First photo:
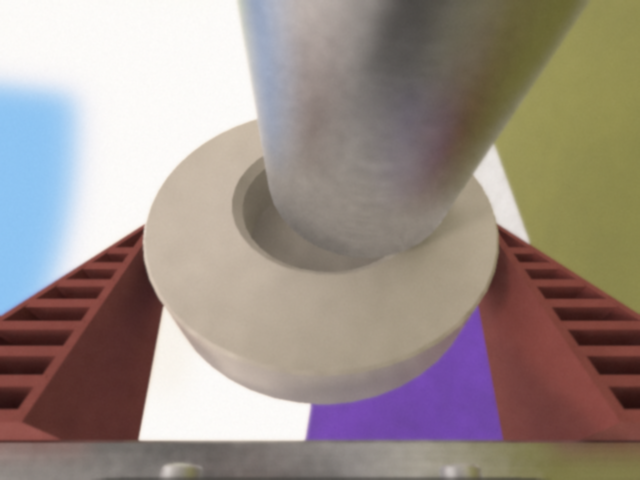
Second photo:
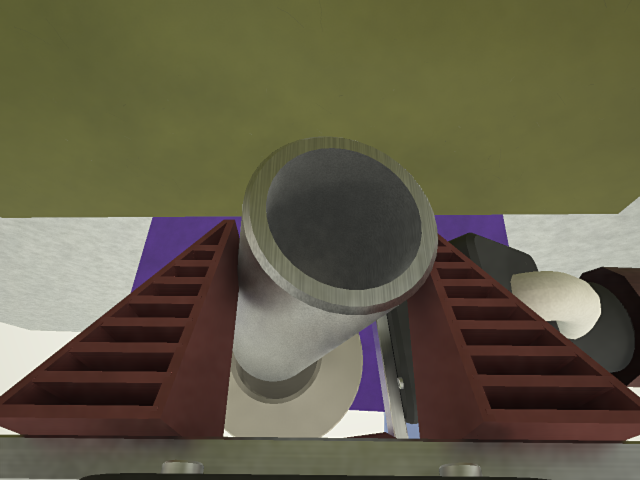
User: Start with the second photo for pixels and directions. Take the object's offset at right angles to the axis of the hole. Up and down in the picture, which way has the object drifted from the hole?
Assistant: Up
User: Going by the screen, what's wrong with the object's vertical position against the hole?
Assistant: It's high
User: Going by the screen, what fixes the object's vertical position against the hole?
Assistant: Bring it lower
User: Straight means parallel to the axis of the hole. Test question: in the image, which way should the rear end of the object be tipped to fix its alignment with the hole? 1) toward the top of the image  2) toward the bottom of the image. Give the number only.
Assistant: 2
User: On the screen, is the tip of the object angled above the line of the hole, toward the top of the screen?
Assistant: No
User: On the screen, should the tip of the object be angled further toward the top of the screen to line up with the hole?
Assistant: Yes
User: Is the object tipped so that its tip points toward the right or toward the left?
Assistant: Its tip points toward the left.
